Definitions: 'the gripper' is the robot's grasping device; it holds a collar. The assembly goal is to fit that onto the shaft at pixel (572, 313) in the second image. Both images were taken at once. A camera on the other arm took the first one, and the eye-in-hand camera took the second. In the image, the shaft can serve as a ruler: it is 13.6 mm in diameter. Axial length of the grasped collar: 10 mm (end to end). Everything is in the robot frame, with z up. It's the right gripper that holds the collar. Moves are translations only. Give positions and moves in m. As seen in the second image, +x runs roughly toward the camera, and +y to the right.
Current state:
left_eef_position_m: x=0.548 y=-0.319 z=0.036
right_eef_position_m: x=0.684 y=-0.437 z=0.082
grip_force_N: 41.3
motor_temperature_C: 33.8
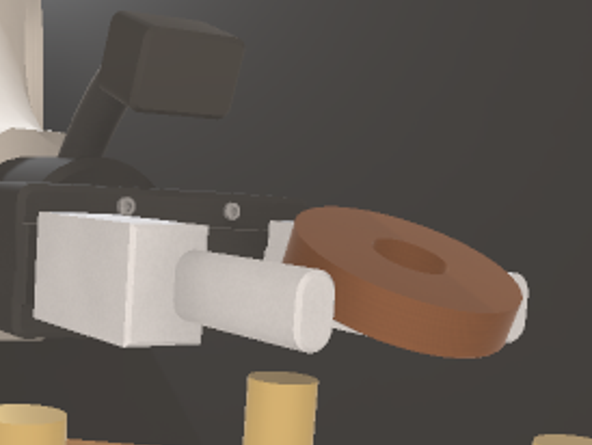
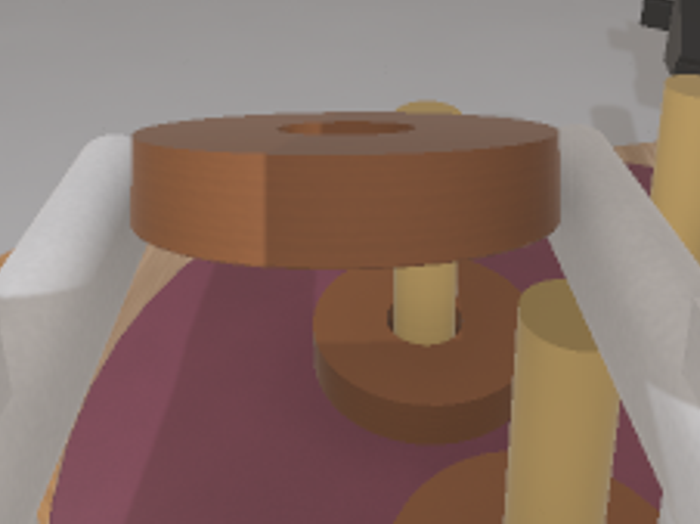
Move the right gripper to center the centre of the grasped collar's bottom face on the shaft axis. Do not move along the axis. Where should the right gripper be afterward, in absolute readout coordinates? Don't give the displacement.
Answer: x=0.683 y=-0.409 z=0.082
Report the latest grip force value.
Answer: 41.3 N
